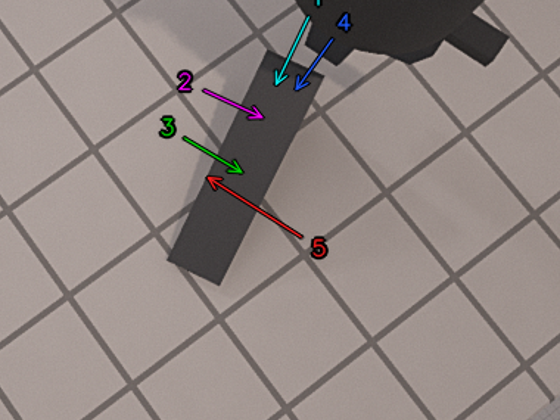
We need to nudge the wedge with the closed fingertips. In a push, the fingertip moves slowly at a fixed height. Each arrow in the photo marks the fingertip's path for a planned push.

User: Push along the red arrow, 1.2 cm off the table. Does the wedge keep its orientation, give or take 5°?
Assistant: No
